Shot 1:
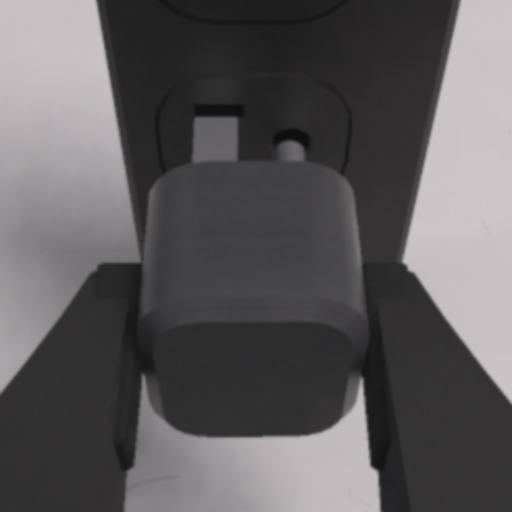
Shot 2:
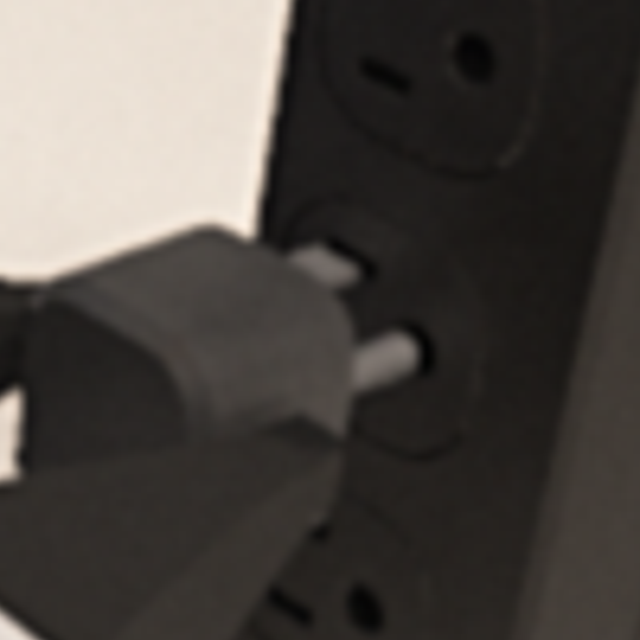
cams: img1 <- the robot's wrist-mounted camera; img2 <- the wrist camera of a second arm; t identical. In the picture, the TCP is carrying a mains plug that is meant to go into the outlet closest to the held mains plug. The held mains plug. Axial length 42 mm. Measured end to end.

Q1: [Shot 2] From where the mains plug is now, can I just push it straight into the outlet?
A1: Yes. It's lined up and straight, so slide it straight in.
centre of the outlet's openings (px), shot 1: [253, 144]
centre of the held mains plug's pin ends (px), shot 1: [250, 150]
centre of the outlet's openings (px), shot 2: [374, 328]
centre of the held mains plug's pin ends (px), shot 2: [363, 330]
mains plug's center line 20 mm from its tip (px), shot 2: [241, 380]
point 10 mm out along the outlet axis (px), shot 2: [313, 352]
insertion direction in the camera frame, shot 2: [0.79, -0.26, 0.56]
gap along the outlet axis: 1 mm
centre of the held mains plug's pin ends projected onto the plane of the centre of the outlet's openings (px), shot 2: [371, 327]
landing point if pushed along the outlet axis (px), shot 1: [250, 144]
